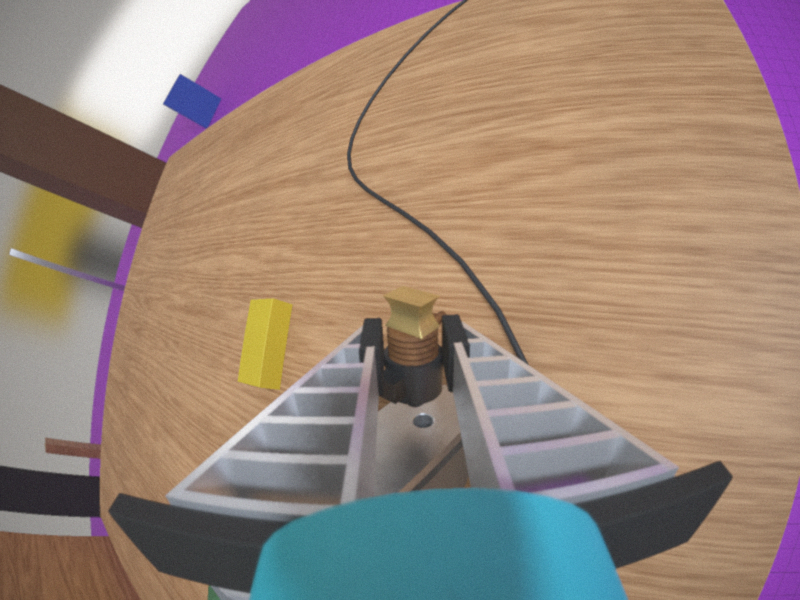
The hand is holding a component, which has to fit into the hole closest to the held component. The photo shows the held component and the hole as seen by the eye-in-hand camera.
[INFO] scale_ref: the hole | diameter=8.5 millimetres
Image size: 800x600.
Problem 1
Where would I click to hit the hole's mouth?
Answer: [423, 420]
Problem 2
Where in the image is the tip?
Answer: [415, 401]
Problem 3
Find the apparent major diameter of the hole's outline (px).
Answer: 21
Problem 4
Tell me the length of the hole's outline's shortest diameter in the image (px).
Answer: 13
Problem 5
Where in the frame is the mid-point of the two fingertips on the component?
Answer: [412, 338]
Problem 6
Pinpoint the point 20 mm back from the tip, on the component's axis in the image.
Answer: [413, 359]
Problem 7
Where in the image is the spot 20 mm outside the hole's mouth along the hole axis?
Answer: [422, 381]
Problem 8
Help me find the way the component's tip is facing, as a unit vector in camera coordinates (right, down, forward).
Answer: [0.05, 0.92, 0.40]
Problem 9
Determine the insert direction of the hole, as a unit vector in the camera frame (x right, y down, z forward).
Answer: [0.04, 0.92, 0.38]
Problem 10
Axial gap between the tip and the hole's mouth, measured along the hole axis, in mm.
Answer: 11 mm
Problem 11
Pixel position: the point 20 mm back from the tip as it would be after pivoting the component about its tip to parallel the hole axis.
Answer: [413, 358]
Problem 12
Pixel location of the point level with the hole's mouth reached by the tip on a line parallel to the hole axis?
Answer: [415, 421]
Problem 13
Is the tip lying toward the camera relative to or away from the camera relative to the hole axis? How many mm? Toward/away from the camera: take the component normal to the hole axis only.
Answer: 1 mm toward
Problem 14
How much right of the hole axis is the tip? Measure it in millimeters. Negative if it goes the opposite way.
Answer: -3
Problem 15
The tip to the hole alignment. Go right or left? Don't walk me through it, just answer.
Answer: right
